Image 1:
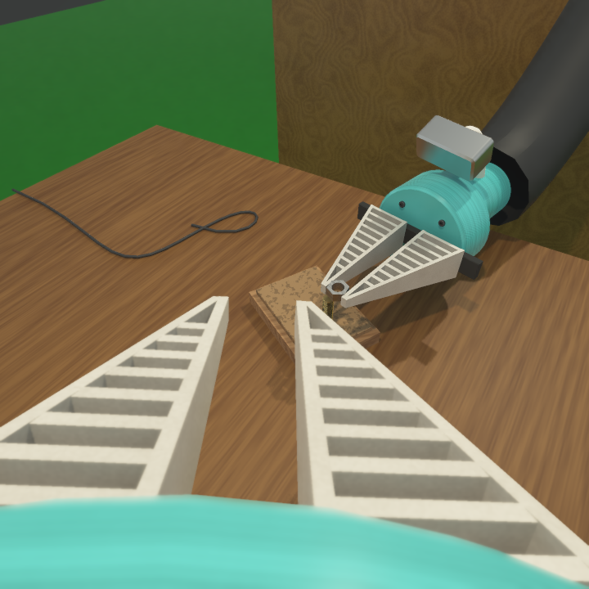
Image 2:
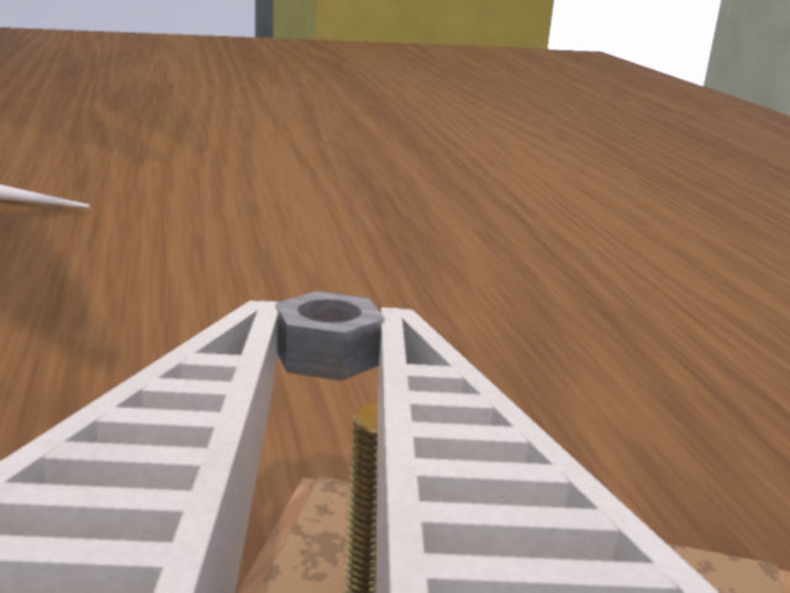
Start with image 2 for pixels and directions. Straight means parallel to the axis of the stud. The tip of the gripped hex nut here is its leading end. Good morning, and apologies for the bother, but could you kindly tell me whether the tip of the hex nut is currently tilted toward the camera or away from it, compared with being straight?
Toward
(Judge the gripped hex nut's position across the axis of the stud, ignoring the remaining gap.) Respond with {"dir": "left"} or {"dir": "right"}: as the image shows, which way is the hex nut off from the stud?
{"dir": "left"}
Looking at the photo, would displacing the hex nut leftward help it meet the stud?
No
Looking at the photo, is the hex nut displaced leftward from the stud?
Yes
